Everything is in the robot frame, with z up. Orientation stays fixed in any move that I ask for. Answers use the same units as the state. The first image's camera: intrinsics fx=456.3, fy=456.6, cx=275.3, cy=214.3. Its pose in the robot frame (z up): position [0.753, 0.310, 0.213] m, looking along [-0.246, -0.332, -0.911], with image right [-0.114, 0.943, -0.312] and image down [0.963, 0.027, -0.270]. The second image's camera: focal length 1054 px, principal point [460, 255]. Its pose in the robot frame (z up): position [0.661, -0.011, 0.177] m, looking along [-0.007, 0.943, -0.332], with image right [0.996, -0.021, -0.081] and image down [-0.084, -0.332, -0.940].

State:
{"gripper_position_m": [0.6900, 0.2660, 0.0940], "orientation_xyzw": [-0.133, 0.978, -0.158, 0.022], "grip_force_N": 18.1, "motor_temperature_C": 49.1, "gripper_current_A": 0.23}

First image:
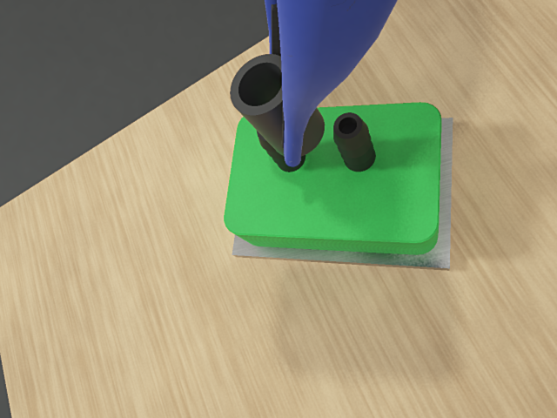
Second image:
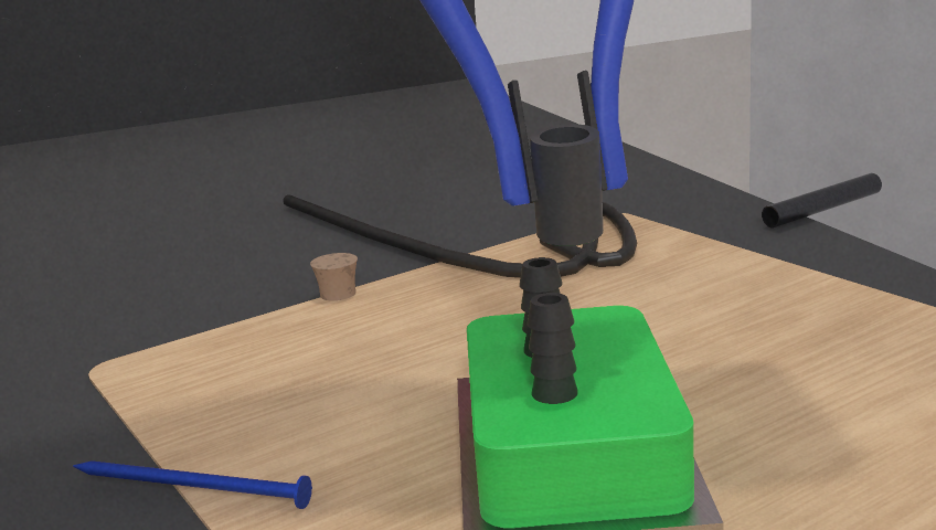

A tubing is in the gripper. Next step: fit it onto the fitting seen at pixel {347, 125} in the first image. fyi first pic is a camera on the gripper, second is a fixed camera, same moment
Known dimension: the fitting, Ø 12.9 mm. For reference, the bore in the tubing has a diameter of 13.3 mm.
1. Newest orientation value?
[-0.133, 0.978, -0.158, 0.022]
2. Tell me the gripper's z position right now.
0.0940
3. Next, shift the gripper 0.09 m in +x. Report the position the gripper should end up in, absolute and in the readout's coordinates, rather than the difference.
[0.7800, 0.2660, 0.0940]
